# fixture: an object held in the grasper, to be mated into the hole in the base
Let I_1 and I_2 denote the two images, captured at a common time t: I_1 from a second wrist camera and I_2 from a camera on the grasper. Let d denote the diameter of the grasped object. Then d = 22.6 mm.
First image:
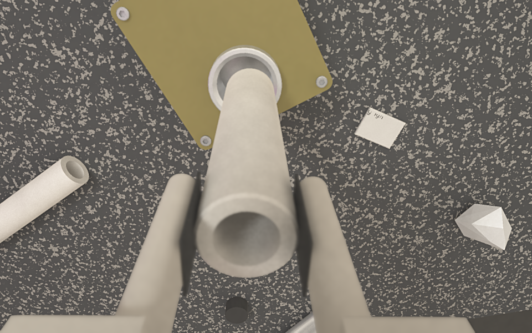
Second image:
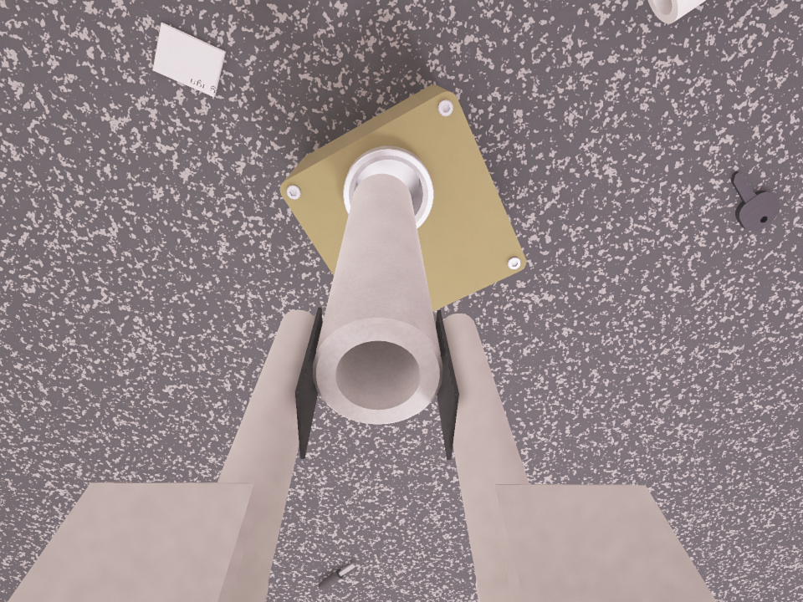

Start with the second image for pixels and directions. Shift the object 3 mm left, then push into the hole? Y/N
No. That move goes the wrong way. Shift the object 3 mm right. Then slide it straight in.
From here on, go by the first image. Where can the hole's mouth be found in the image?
[245, 86]
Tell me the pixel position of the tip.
[250, 92]
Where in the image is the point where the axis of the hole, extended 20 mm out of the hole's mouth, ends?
[244, 98]
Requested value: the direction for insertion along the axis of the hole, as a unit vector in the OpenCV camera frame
[-0.03, -0.46, 0.89]
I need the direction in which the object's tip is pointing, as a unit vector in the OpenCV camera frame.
[-0.03, -0.46, 0.89]
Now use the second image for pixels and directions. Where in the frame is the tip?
[382, 203]
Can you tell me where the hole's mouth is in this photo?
[388, 196]
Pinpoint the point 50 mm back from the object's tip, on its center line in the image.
[381, 251]
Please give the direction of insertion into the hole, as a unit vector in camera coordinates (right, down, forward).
[-0.03, -0.46, 0.89]
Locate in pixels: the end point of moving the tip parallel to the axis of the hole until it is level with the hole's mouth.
[382, 196]
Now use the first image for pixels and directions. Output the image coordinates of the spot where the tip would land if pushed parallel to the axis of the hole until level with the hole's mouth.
[250, 86]
